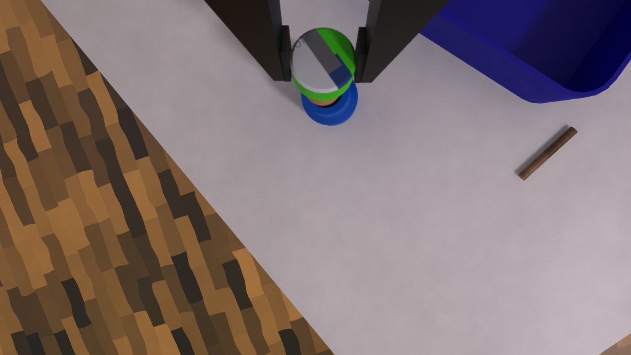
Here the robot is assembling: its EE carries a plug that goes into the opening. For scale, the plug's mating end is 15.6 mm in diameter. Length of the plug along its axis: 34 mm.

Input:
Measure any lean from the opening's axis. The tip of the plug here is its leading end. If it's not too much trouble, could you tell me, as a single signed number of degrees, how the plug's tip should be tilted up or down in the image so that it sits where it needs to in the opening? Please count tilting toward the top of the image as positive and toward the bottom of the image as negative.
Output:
+10.0°

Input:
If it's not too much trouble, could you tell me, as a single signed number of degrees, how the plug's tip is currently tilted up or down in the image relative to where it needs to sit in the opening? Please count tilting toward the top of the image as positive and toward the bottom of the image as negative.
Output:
-10.0°

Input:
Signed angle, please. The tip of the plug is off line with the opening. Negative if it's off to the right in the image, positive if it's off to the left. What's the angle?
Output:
3.7°

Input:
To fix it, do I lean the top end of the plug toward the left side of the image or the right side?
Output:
Left side

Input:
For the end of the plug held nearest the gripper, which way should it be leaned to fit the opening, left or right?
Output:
left

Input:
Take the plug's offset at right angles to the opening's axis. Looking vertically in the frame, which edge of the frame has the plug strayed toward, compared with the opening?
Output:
The bottom edge

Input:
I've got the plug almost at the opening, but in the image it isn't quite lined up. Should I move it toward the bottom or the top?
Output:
top

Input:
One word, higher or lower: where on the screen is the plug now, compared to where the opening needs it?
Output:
lower
